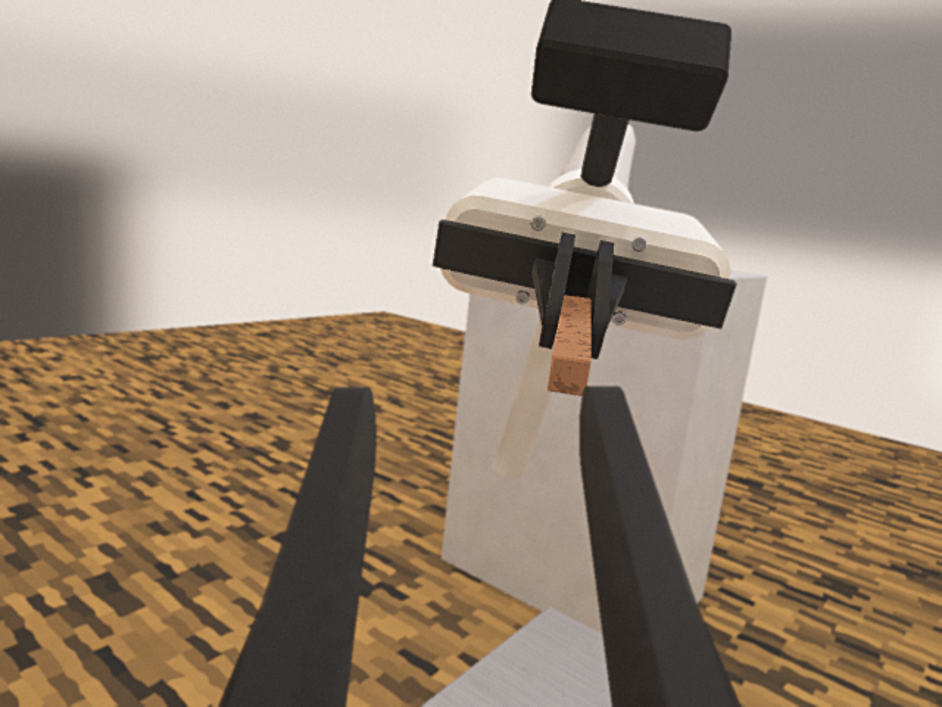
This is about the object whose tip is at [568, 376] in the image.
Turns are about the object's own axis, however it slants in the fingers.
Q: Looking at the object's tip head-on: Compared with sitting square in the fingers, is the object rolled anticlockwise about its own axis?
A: yes
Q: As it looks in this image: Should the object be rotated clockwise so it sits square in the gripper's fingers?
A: yes
